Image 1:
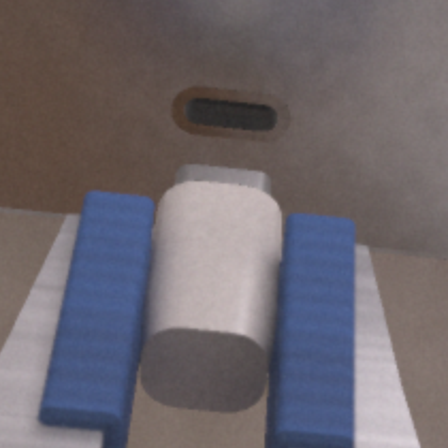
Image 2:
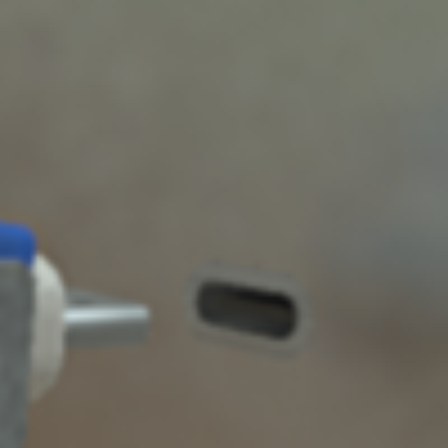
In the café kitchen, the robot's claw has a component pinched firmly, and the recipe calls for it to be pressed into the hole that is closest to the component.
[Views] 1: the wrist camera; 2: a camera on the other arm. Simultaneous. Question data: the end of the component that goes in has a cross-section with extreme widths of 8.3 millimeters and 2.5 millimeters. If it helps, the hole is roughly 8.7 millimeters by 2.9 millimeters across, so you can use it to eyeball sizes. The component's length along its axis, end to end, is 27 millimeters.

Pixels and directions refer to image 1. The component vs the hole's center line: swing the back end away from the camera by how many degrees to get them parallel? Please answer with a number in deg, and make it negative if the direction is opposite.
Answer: 0

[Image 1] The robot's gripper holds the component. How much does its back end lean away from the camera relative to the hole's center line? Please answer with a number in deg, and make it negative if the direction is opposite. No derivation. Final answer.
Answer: 0

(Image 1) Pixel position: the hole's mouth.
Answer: (231, 114)

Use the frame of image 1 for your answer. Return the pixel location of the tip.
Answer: (223, 178)

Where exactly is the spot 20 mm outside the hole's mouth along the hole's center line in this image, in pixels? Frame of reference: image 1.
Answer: (218, 236)

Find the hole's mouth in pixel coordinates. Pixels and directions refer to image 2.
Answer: (246, 309)

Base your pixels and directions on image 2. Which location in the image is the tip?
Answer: (104, 316)

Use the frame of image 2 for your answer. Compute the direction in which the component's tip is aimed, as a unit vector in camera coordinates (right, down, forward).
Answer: [0.85, -0.07, 0.52]

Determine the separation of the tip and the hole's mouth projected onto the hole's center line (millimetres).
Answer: 11.0 mm

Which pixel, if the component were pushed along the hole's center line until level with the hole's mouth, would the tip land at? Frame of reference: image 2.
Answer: (245, 309)

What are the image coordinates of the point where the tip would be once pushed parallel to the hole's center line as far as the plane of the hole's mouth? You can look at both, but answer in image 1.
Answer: (230, 114)
